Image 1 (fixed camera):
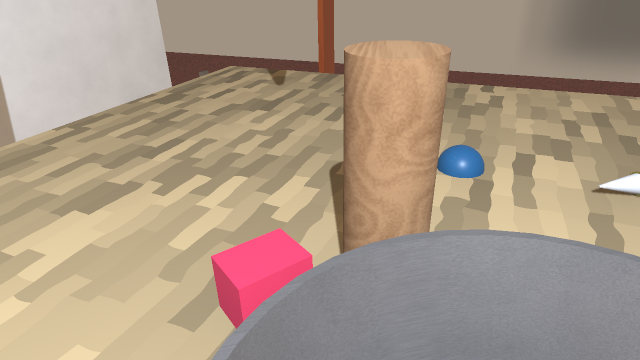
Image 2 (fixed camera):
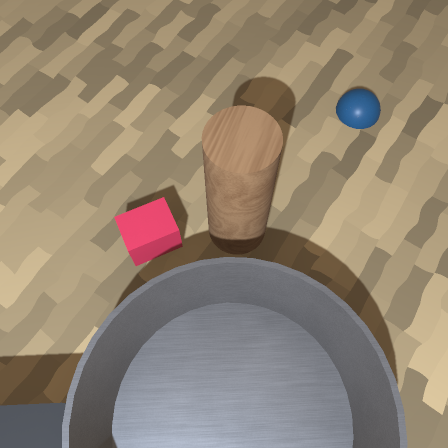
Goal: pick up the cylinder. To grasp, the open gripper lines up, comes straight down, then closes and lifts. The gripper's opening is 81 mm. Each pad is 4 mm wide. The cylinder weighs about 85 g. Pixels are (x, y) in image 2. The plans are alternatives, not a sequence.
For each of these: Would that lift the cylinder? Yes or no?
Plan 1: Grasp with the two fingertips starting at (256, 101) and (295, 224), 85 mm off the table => No
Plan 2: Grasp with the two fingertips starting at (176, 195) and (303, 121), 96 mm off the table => Yes
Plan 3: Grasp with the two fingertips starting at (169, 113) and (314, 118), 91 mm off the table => No
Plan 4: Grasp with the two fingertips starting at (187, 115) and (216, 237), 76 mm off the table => No
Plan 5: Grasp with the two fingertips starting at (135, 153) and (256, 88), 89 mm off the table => No
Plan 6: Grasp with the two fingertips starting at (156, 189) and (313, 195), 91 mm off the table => No
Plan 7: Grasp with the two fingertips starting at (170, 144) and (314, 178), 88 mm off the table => Yes
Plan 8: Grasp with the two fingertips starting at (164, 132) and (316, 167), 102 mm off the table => Yes
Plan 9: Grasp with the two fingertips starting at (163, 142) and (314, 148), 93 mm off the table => Yes
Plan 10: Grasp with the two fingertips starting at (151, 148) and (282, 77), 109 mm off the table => No
